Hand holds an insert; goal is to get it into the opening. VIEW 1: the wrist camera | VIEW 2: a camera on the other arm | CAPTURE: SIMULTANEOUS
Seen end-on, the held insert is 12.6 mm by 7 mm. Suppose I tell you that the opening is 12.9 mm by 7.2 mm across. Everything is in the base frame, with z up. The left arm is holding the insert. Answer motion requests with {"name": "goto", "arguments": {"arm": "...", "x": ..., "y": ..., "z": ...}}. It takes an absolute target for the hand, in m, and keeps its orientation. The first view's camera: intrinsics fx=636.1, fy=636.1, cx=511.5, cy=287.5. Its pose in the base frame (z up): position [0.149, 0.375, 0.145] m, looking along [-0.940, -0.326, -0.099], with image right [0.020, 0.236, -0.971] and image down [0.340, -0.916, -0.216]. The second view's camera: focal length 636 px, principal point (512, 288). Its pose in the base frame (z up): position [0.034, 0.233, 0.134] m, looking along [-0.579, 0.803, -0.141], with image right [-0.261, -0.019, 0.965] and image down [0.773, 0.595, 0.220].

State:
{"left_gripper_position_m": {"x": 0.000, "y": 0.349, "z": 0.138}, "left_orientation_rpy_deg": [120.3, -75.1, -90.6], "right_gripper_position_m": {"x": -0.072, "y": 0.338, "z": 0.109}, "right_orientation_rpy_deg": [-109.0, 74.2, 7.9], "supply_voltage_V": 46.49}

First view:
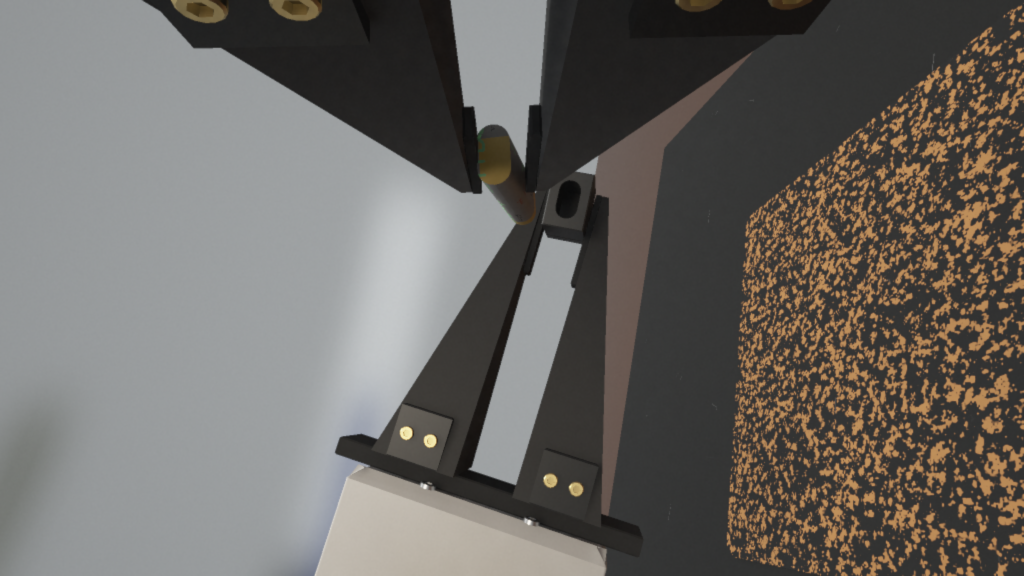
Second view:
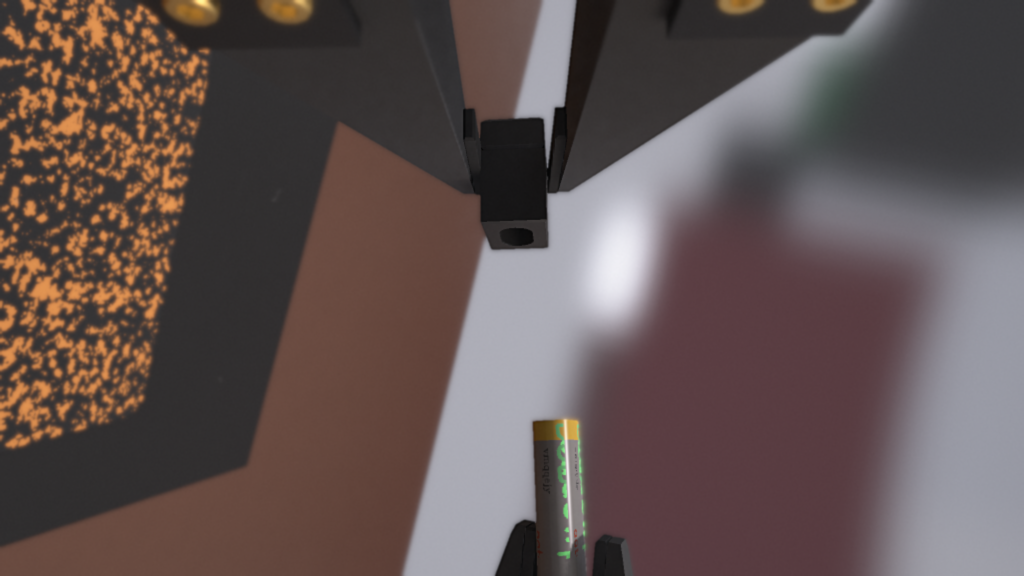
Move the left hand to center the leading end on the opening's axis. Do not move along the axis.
{"name": "goto", "arguments": {"arm": "left", "x": -0.003, "y": 0.361, "z": 0.131}}
